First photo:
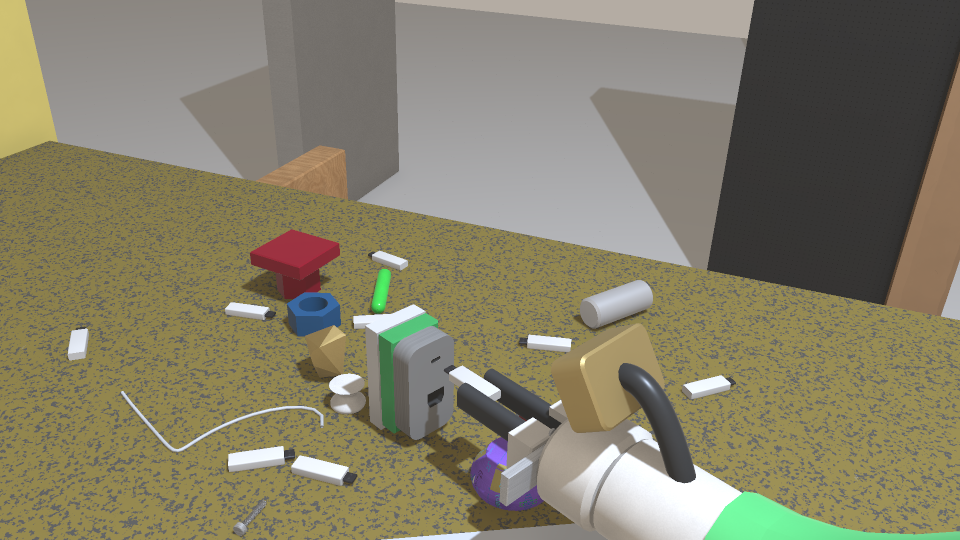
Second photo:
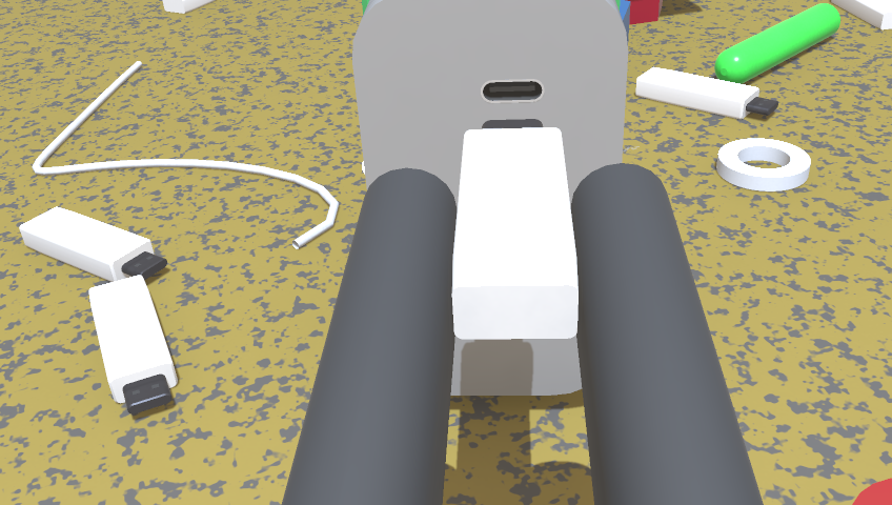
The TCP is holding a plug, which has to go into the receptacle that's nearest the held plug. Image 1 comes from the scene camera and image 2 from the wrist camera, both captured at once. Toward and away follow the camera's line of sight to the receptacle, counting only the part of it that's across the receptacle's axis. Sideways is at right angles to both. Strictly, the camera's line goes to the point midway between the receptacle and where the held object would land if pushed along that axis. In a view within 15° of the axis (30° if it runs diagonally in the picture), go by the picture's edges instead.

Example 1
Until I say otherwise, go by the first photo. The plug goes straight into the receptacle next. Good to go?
Yes. It's lined up and straight, so slide it straight in.
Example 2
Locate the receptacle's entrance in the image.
[435, 359]
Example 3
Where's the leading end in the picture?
[448, 368]
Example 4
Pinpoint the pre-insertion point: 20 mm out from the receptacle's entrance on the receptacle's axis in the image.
[456, 372]
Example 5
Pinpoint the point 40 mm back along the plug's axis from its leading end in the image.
[491, 395]
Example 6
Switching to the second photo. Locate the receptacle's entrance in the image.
[512, 90]
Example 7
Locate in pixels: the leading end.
[512, 127]
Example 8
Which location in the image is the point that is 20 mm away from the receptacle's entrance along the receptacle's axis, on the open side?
[513, 150]
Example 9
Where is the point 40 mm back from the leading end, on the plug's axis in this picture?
[514, 297]
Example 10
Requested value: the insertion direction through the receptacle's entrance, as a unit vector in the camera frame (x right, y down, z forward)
[0.06, -0.54, 0.84]
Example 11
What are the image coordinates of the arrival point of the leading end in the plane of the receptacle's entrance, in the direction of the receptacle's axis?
[511, 91]
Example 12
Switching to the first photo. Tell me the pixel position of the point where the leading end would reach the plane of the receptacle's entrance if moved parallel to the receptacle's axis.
[435, 359]
